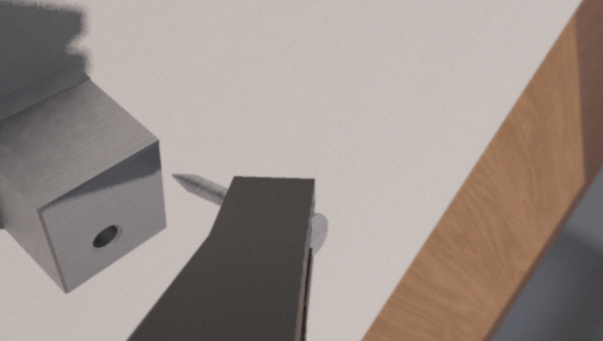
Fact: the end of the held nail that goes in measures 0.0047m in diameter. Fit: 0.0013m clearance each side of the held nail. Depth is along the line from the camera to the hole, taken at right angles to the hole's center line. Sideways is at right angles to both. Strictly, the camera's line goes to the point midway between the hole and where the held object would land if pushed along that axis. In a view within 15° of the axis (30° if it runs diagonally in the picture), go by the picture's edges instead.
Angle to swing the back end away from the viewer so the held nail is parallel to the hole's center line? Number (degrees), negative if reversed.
15
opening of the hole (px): [107, 238]
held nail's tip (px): [172, 174]
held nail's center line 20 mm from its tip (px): [229, 199]
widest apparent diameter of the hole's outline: 30 px
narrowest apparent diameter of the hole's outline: 15 px
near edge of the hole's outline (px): [100, 233]
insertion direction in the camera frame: [-0.74, -0.59, 0.32]
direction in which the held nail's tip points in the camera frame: [-0.81, -0.31, 0.50]
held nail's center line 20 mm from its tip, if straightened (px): [226, 222]
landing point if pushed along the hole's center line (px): [169, 171]
